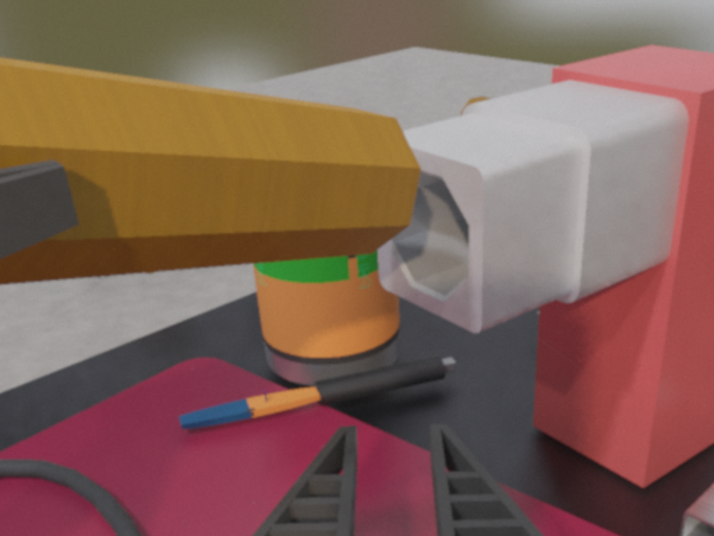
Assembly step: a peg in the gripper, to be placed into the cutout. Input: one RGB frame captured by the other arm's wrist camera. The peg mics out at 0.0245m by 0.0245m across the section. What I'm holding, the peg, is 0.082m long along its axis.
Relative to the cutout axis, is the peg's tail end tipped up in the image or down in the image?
up
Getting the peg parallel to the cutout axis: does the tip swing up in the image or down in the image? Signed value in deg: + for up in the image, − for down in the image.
9.0
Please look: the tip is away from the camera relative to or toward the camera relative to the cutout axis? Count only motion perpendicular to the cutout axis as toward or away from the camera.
toward
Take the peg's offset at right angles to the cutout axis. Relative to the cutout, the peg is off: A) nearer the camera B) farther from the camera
A
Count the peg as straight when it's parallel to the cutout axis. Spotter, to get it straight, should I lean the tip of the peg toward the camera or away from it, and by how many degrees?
Toward the camera, 20.8°
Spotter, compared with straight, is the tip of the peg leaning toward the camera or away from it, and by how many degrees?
Away from the camera, 20.8°
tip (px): (362, 181)
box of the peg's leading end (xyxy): [310, 109, 419, 251]
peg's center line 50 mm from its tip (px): (142, 175)
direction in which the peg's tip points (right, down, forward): [0.57, -0.21, 0.79]
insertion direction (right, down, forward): [0.78, -0.37, 0.50]
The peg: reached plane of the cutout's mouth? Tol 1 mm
no
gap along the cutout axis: 18.7 mm
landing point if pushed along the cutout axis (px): (438, 160)
